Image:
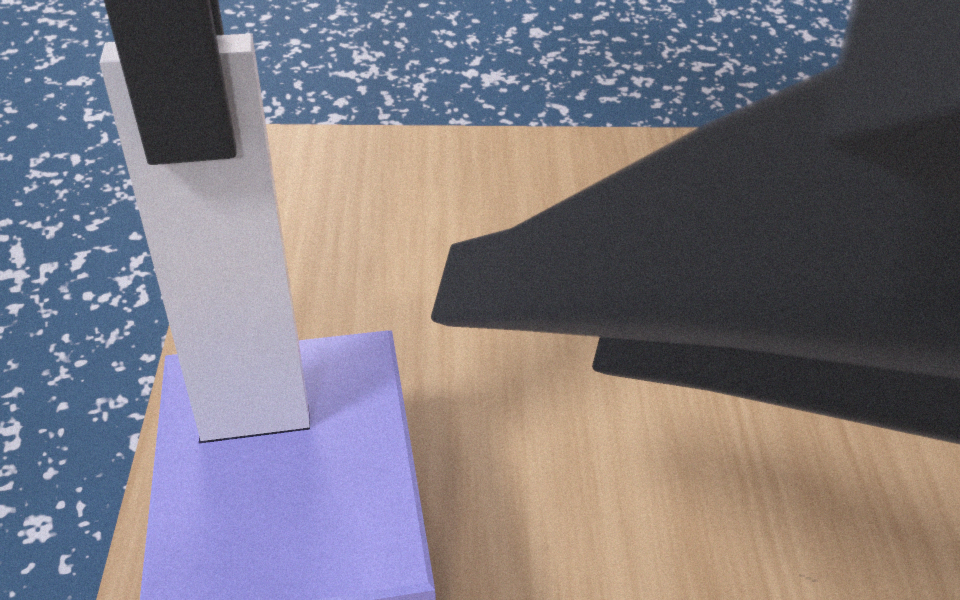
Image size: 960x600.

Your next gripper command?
It's lined up and straight, so guide it straight in.
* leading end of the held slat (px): [255, 422]
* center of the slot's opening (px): [254, 423]
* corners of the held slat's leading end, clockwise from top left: [202, 417], [308, 404], [309, 428], [200, 441]
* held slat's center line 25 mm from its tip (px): [235, 327]
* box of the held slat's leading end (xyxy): [200, 404, 309, 441]
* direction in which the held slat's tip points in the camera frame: [-0.02, 0.76, 0.65]
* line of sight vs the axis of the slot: 44°
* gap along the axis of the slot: 0.2 mm
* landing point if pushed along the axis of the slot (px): [255, 423]
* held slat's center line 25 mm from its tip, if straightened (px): [235, 326]
